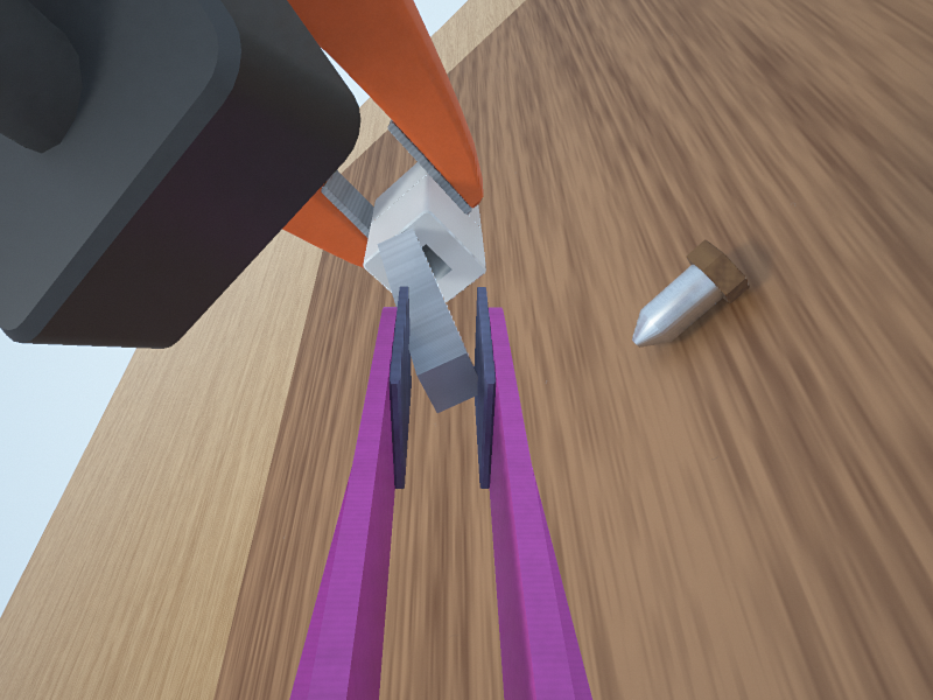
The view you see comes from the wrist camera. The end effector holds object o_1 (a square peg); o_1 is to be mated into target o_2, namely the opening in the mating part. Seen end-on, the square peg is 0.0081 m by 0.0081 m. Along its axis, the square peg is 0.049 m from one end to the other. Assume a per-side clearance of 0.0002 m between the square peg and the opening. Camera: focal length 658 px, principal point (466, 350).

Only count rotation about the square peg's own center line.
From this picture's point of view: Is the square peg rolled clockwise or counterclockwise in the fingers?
counterclockwise
